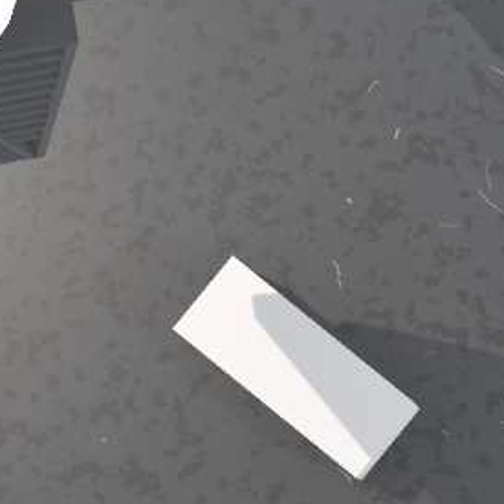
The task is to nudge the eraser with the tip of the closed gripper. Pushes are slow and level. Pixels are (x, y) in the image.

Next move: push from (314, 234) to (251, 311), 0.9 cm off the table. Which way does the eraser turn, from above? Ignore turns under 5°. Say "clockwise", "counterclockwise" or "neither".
counterclockwise
